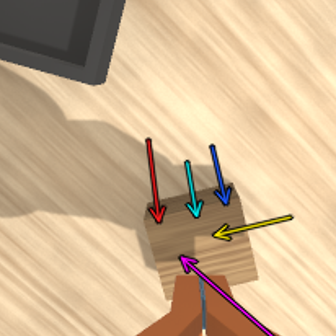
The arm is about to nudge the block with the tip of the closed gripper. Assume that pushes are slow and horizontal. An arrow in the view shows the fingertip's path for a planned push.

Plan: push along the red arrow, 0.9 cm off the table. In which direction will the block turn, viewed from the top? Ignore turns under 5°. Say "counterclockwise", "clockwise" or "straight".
counterclockwise
